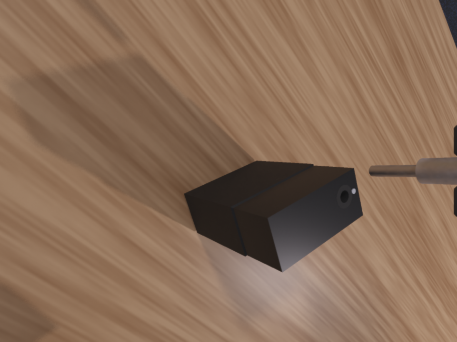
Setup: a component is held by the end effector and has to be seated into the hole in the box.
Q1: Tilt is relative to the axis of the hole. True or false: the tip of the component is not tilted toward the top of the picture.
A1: True

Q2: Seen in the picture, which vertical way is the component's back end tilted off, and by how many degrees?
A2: Up, 3°

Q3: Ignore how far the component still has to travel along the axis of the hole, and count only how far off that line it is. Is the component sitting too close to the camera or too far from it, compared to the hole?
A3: Too far

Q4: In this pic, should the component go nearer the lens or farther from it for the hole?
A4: Nearer

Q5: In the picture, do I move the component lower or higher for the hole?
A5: Move it lower in the picture.

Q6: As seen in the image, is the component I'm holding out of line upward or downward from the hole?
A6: upward
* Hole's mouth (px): (344, 196)
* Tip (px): (371, 170)
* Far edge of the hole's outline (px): (348, 196)
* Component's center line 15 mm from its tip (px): (412, 170)
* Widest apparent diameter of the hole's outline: 13 px
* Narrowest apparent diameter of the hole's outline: 8 px
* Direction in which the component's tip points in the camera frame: [-0.52, 0.00, 0.85]
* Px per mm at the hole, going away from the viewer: 1.7
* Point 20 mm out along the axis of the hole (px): (396, 204)

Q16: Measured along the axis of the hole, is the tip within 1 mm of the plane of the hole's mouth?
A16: No
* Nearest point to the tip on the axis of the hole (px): (359, 198)
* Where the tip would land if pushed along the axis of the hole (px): (355, 169)
